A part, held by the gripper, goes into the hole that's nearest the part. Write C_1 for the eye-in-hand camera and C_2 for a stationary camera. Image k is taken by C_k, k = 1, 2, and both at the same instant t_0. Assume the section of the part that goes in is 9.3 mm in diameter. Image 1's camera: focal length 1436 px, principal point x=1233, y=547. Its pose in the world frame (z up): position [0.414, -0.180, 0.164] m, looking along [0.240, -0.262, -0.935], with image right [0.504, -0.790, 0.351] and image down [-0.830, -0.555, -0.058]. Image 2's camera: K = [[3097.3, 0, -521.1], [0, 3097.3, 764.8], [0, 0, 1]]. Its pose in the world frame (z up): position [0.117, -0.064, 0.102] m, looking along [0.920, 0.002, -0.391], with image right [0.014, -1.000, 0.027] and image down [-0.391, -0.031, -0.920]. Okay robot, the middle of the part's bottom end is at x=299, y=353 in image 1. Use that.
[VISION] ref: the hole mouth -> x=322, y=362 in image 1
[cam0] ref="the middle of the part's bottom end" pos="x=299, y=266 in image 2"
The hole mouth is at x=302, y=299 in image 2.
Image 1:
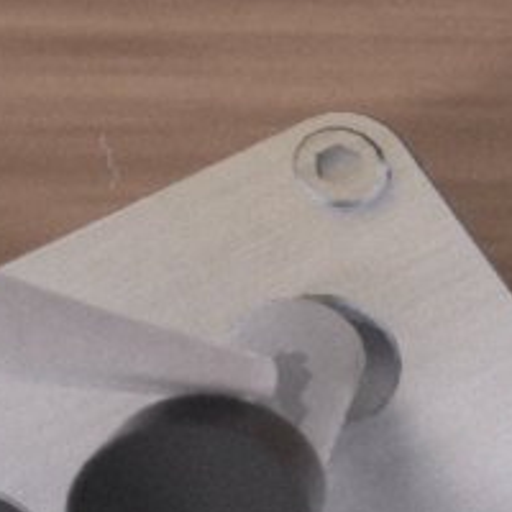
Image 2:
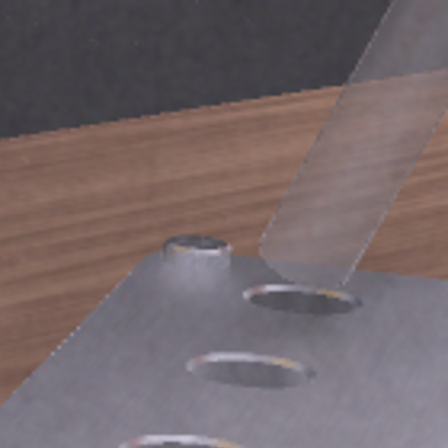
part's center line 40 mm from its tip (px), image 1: x=204, y=504
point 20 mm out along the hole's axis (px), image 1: x=252, y=312
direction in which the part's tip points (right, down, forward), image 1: [-0.41, -0.33, 0.85]
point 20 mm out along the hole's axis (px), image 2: x=330, y=95
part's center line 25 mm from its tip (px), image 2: x=426, y=44
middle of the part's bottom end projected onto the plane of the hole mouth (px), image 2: x=295, y=300
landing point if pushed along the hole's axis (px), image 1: x=310, y=360

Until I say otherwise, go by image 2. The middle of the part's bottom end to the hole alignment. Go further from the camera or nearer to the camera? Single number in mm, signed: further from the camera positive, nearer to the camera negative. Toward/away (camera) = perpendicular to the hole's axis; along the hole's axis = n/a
0.5

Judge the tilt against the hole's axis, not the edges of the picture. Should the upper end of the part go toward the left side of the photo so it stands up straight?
Yes

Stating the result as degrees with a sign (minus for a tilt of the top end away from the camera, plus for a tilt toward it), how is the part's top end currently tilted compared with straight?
+12°
